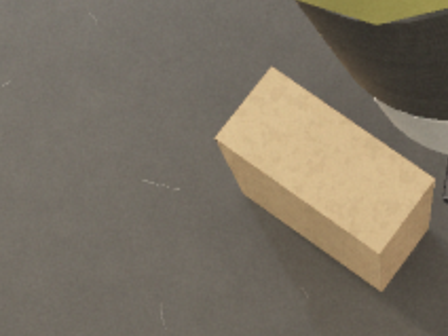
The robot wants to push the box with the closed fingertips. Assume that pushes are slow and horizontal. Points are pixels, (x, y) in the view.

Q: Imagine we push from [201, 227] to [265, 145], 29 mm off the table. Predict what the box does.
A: It slides, and turns clockwise by about 30° (seen from above).
